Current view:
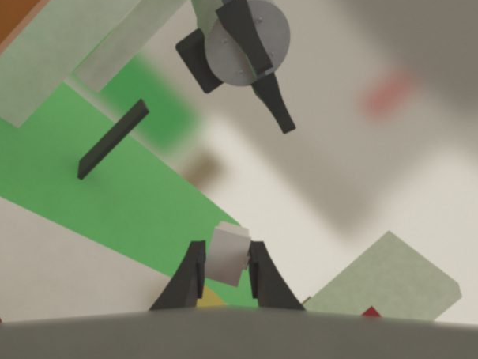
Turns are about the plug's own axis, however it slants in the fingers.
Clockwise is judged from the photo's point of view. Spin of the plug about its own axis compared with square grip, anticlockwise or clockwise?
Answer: Clockwise
